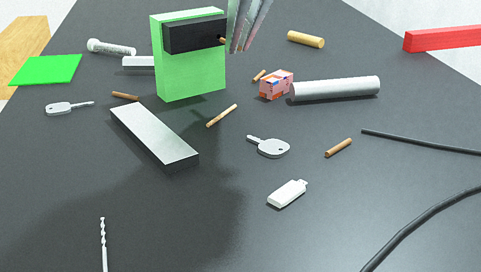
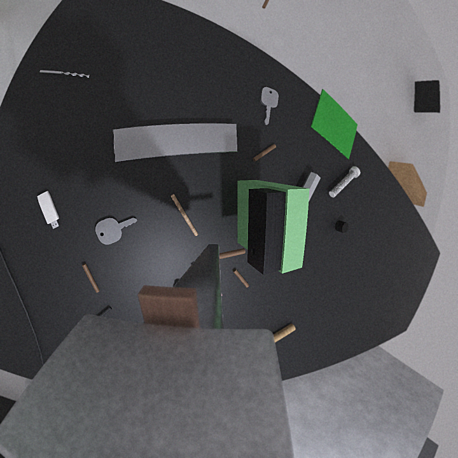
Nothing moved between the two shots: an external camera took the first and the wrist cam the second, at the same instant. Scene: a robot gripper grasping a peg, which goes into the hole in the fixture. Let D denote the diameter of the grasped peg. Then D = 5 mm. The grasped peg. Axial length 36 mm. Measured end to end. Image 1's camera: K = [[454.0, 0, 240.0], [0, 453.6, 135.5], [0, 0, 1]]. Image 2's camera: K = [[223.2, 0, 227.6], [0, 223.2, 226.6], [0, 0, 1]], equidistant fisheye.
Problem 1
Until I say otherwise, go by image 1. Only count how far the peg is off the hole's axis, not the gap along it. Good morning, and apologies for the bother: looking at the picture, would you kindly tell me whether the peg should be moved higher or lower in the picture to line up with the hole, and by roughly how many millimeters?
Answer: Higher, by 2 mm

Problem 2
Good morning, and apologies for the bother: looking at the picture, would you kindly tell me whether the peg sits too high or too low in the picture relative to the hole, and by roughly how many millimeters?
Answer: Too low, by 2 mm

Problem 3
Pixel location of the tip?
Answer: (221,39)

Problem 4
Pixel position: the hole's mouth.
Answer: (218,36)

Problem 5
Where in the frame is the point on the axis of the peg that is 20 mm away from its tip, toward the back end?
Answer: (231,44)

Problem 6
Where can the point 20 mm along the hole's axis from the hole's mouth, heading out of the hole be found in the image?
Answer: (228,41)

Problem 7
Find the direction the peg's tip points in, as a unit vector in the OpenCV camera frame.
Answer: [-0.55, -0.40, 0.73]

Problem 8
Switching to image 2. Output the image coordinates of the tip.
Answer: (244,250)

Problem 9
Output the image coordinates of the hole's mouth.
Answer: (253,251)

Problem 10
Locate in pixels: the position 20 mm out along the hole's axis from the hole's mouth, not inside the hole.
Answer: (233,255)

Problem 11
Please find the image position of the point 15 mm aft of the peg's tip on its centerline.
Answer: (228,254)

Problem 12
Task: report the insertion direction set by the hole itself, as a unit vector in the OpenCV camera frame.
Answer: [0.91, -0.13, 0.40]

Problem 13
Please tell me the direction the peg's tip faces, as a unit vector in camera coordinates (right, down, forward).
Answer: [0.91, -0.15, 0.39]

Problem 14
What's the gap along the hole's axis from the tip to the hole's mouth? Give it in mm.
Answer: 9 mm

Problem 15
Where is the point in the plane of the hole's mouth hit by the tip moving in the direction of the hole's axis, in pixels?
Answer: (252,249)

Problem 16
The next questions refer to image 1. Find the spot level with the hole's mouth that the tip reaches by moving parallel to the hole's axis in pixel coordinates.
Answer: (217,37)

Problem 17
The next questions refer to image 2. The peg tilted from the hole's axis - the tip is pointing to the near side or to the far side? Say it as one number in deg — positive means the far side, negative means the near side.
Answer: -1
